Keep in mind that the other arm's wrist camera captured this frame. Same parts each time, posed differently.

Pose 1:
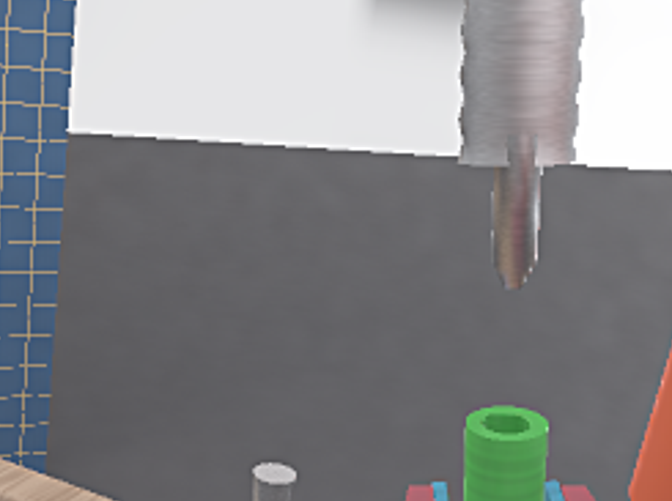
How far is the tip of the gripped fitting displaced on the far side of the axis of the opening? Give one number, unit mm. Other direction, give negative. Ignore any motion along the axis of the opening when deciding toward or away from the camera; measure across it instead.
0.0

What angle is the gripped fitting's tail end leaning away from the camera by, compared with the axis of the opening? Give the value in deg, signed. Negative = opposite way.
0
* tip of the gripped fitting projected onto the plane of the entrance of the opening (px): (506, 423)
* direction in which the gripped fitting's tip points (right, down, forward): [0.00, 0.94, 0.35]

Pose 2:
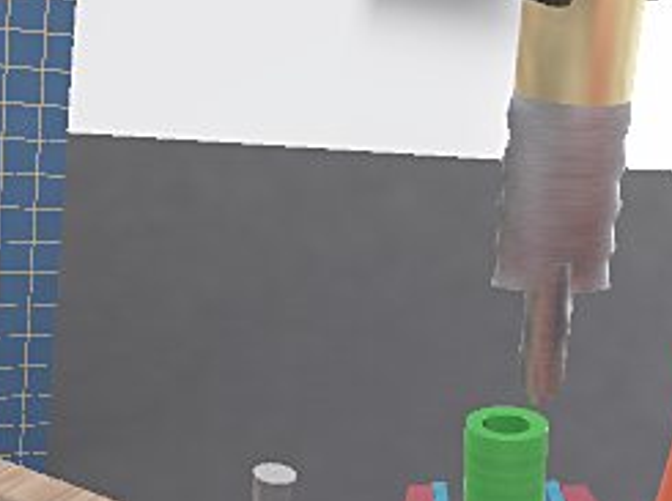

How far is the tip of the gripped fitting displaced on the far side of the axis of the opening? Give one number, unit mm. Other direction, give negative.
-2.6

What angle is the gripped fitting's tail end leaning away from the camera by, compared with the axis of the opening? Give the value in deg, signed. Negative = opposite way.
-3
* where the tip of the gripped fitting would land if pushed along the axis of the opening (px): (535, 435)
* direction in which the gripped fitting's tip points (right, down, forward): [-0.05, 0.92, 0.40]

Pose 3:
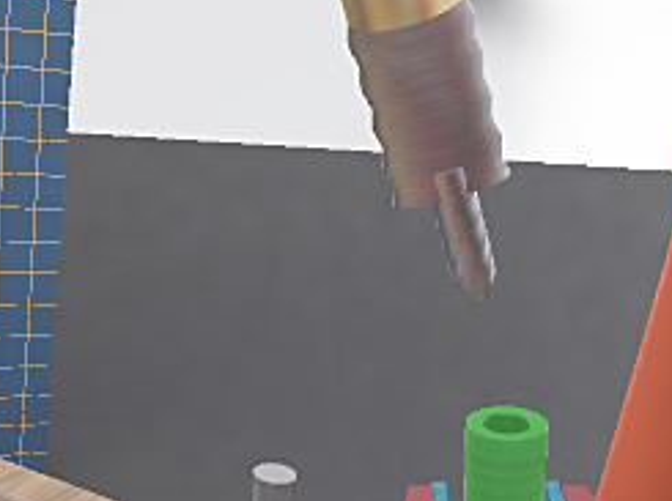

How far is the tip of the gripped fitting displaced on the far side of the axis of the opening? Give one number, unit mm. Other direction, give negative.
3.1

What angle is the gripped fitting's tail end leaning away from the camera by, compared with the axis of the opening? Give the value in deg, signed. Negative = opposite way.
-15
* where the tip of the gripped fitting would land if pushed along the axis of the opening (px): (475, 410)
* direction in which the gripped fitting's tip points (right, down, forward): [0.25, 0.80, 0.54]

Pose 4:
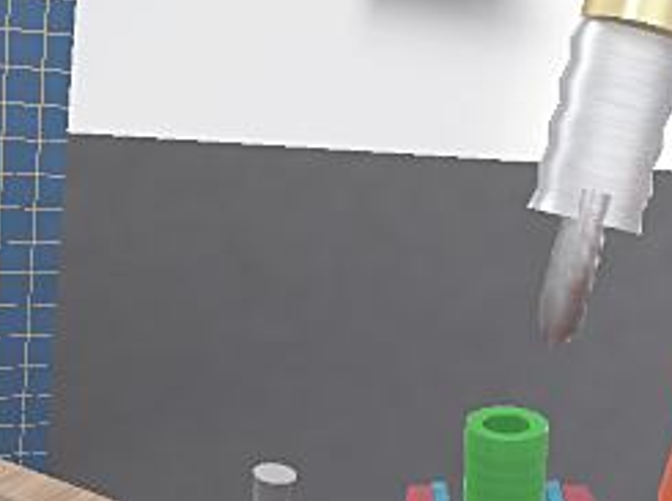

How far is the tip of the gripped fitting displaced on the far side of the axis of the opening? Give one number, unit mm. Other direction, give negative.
-3.3

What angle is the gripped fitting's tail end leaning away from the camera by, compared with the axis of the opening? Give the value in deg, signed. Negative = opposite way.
15
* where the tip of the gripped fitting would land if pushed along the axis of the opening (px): (547, 438)
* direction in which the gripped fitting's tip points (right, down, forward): [-0.23, 0.97, 0.12]

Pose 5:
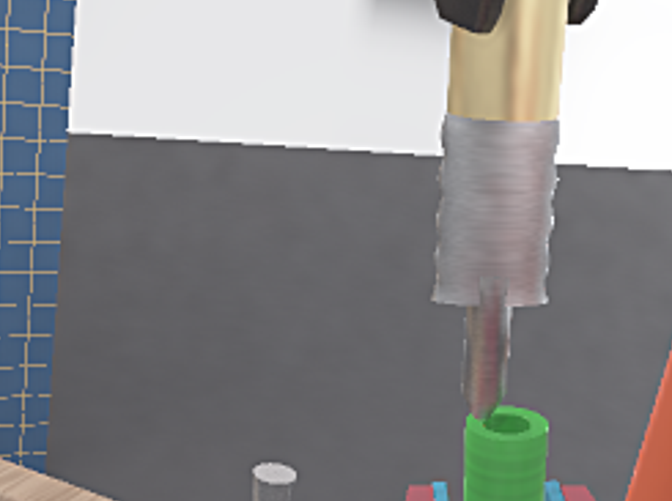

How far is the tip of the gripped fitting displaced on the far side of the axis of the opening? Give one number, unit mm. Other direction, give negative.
-1.2

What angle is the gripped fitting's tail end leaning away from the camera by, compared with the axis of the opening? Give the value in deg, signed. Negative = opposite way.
2
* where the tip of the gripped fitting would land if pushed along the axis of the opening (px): (481, 426)
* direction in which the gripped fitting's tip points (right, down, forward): [-0.04, 0.95, 0.32]

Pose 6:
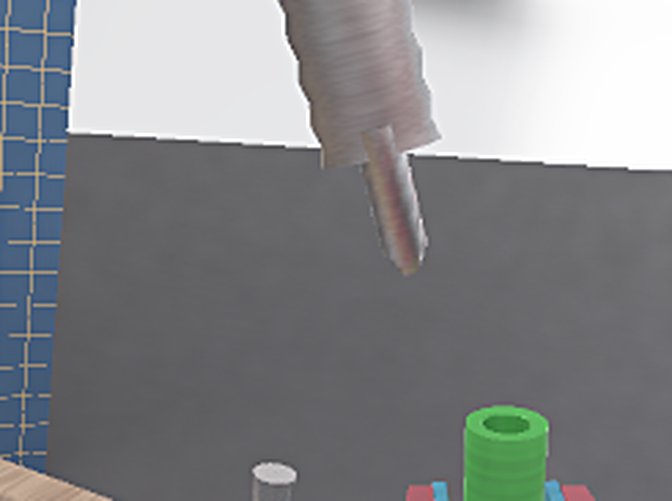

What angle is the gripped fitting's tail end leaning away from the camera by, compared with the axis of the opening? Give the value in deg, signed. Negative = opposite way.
-8
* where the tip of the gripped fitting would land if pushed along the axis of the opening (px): (409, 421)
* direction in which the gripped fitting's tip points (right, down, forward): [0.23, 0.86, 0.45]

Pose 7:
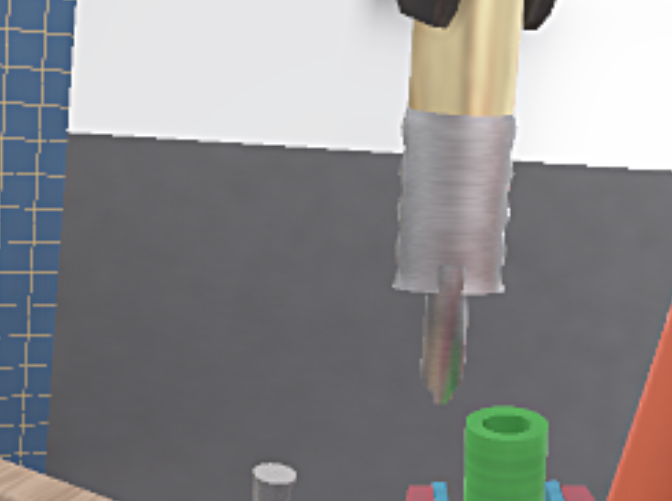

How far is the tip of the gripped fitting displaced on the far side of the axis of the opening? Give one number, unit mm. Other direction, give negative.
3.6

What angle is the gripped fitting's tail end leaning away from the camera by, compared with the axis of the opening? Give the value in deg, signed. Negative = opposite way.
3
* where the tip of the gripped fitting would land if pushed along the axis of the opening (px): (439, 407)
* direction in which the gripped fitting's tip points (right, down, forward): [-0.05, 0.95, 0.30]
